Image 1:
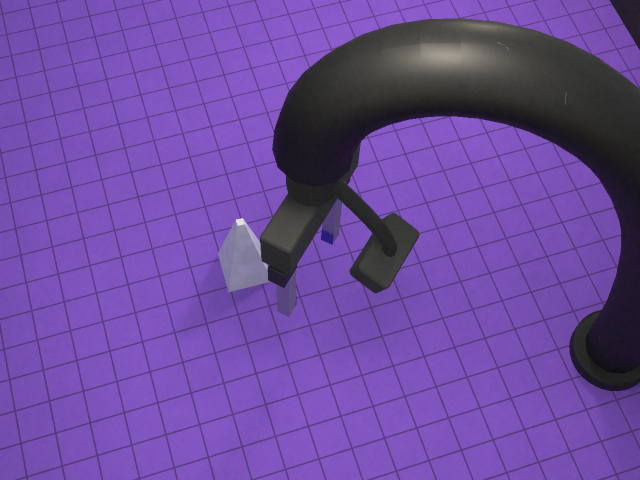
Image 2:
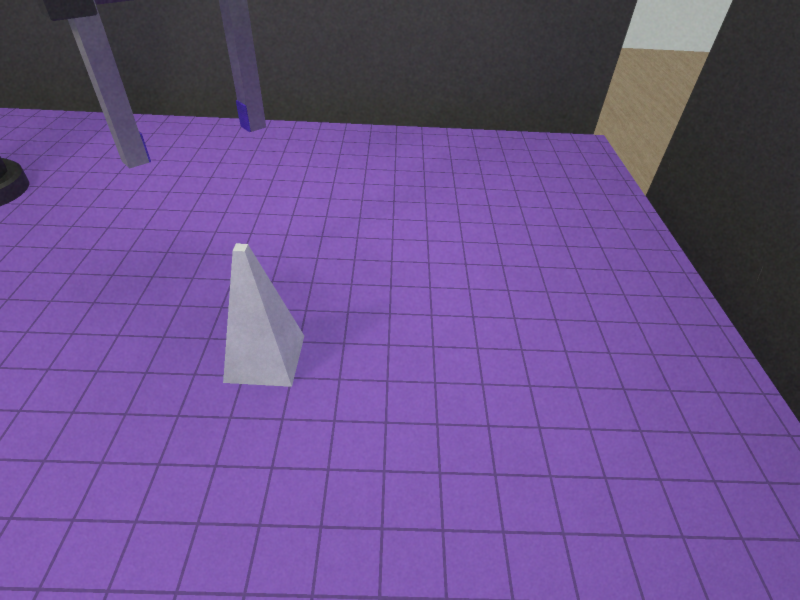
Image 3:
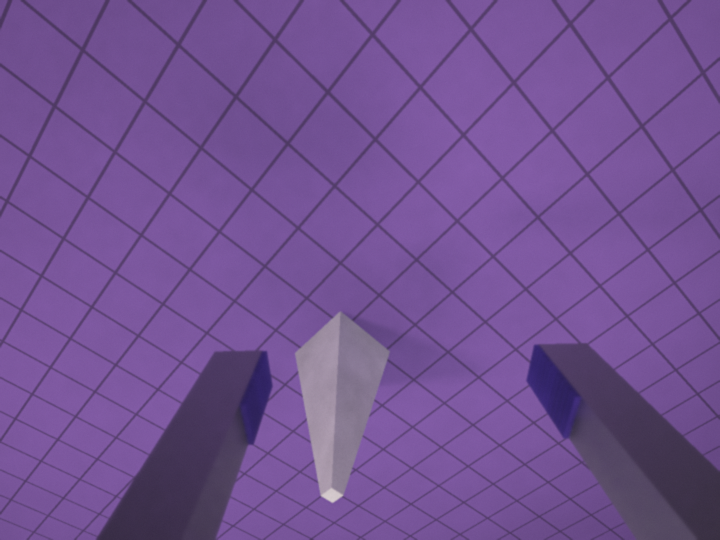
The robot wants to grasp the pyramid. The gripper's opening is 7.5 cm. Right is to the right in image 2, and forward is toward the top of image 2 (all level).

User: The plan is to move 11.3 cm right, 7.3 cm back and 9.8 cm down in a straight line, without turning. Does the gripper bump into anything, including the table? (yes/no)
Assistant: yes
